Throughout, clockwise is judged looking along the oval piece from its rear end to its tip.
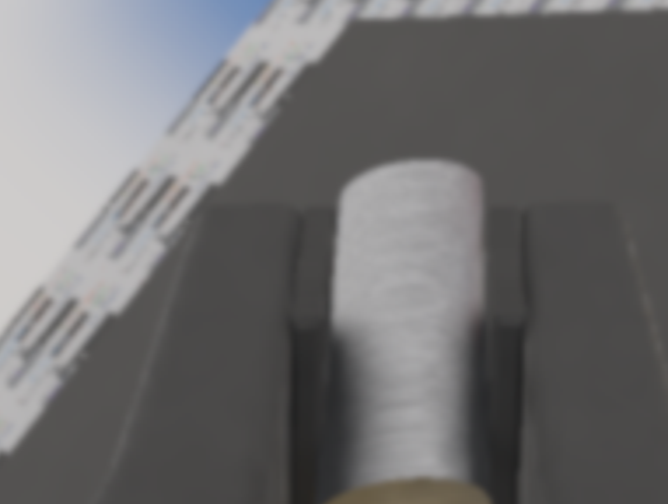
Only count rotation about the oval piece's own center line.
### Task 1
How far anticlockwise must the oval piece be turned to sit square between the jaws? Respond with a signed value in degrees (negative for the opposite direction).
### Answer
-7
